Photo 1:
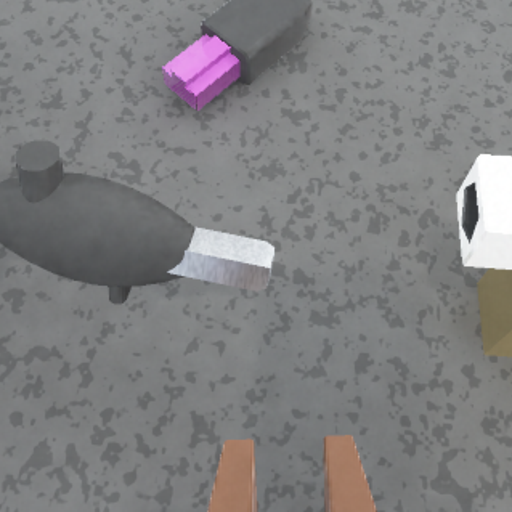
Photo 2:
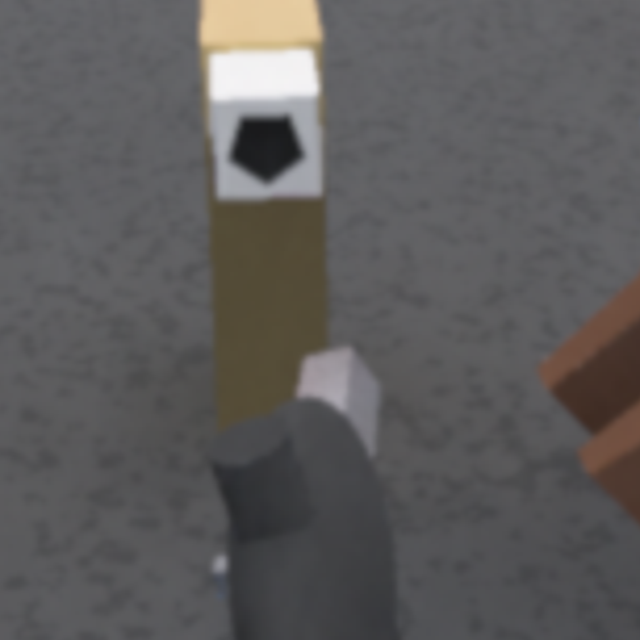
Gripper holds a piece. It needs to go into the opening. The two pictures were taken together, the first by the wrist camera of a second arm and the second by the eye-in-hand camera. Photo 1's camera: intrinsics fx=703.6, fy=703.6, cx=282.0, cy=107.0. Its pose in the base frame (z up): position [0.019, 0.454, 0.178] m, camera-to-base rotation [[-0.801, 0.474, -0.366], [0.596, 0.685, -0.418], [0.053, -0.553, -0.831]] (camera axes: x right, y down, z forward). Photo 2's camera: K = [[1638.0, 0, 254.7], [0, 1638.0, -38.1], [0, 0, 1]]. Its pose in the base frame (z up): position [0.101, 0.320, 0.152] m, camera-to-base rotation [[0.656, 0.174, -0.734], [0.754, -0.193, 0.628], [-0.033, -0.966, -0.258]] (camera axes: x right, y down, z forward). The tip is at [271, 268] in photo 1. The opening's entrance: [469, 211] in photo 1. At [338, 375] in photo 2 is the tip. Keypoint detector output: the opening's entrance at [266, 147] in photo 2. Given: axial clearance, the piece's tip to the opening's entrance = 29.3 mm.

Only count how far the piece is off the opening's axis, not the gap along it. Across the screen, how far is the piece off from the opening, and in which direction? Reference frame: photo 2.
5.4 mm to the right
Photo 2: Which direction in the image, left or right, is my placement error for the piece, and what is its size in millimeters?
Right, 5.4 mm
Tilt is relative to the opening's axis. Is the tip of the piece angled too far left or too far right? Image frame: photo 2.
Too far right
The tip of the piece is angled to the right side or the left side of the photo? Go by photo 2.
It is angled to the right side.
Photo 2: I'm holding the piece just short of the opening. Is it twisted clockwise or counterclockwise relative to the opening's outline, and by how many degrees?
Counterclockwise, 15.3 degrees.
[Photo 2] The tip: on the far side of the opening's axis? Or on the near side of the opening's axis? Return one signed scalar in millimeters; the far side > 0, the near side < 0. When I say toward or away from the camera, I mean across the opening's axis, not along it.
+13.9
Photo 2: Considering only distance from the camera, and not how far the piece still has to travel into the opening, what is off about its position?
It is too far from the camera
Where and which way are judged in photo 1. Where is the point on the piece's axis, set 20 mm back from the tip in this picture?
[152, 243]
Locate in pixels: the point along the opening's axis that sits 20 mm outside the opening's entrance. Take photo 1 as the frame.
[338, 200]
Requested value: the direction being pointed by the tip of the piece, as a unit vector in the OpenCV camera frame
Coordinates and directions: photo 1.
[0.98, 0.19, -0.07]
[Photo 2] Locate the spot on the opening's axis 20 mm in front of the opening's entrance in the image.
[270, 217]
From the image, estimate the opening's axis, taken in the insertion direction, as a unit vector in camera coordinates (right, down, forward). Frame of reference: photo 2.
[-0.02, -0.26, 0.97]
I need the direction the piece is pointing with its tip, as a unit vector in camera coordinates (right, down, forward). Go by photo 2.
[0.12, -0.27, 0.96]
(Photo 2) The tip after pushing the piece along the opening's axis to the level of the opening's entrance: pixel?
[322, 251]
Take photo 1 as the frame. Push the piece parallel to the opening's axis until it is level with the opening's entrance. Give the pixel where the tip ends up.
[450, 281]
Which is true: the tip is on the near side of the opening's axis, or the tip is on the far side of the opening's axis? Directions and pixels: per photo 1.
far side
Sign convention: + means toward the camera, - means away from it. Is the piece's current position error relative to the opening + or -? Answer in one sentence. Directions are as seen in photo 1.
The error is -.
